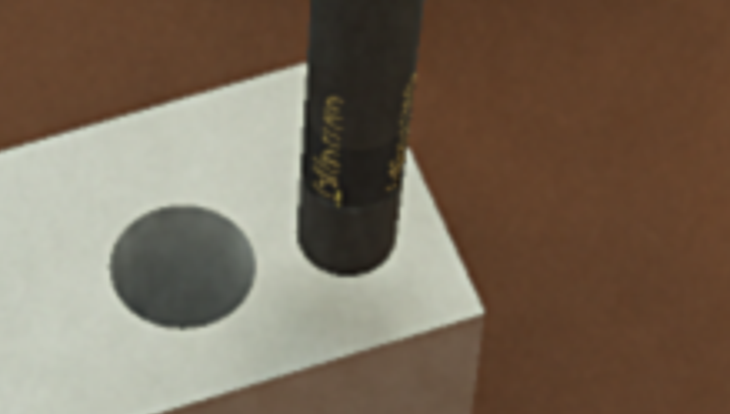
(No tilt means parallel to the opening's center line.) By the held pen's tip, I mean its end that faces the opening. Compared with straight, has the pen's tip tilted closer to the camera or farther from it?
Farther from the camera.

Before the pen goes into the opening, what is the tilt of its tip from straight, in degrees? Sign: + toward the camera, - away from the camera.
-3°

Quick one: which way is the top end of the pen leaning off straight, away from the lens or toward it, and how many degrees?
Toward the lens, 3°

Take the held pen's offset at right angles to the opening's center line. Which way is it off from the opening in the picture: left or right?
Right

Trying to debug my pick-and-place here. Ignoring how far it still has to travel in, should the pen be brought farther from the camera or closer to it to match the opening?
Farther
